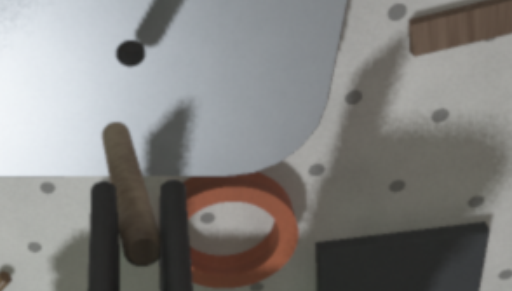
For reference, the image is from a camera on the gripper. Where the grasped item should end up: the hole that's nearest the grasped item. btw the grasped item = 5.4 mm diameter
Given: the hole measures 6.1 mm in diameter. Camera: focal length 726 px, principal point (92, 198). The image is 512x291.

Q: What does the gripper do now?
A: Tilt the grasped item's back end 5 deg to the left and 14 deg away from the viewer, pivoting on its tip. Move the grasped item 3 mm to the right and 8 mm toward the viewer. Then push it straight in.
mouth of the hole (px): (130, 53)
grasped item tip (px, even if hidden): (115, 134)
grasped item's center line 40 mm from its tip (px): (138, 230)
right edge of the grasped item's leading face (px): (126, 133)
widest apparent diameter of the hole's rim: 30 px
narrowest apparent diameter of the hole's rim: 27 px
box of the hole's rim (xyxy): [115, 39, 145, 66]
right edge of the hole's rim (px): (145, 53)
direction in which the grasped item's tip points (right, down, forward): [-0.05, -0.42, 0.91]
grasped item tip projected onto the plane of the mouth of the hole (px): (116, 87)
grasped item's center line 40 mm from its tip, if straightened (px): (111, 285)
